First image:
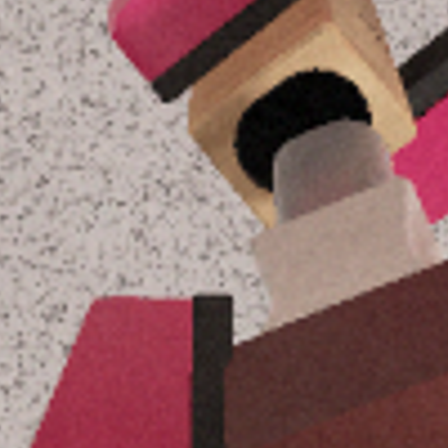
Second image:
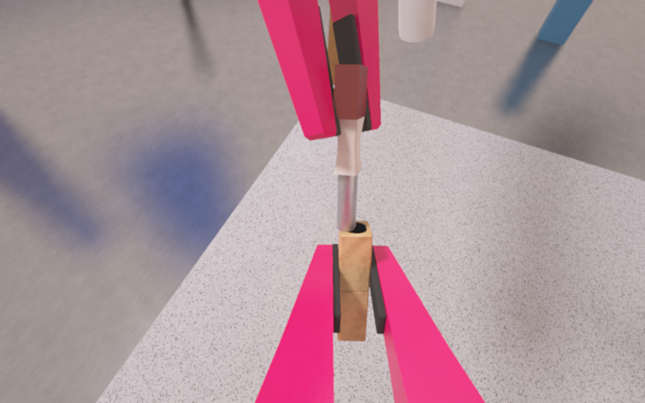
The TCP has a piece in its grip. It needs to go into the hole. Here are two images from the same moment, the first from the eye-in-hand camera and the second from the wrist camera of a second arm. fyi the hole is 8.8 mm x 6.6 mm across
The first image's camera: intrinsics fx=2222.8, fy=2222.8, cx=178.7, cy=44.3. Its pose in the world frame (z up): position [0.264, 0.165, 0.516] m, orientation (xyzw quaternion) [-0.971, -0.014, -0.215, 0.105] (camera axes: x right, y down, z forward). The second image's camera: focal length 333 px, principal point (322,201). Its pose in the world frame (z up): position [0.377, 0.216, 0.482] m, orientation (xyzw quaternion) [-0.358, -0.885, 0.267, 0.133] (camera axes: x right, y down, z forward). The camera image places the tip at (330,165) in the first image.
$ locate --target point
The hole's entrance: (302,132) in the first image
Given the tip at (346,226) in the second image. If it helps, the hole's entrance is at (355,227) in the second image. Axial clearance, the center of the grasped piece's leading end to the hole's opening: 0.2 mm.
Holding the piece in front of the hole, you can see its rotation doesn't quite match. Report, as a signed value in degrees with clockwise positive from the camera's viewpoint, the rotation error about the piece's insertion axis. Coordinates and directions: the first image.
+15.2 degrees
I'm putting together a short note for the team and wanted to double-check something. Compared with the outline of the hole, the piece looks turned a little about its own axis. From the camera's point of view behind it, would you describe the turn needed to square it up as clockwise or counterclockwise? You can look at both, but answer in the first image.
Counterclockwise
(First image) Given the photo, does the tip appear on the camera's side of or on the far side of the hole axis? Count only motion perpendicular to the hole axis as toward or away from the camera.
far side
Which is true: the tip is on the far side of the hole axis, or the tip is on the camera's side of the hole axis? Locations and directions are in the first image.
far side
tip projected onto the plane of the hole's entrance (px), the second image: (346,227)
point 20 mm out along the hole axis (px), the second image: (358,164)
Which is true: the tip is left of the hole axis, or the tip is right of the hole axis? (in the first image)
right
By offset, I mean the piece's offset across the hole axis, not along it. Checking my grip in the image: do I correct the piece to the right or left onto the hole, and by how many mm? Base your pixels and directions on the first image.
Left, 1.4 mm
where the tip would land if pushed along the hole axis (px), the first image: (330,165)
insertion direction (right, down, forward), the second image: [-0.01, 0.94, 0.33]
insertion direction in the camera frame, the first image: [0.01, -0.23, 0.97]
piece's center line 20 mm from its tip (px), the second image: (348,163)
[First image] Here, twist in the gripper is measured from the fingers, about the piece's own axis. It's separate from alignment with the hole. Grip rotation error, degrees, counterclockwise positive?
+24.9°
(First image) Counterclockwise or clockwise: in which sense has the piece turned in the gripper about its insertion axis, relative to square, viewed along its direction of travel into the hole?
Counterclockwise
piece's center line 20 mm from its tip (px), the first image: (349,270)
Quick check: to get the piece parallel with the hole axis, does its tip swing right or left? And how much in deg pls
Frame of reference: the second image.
0.0°
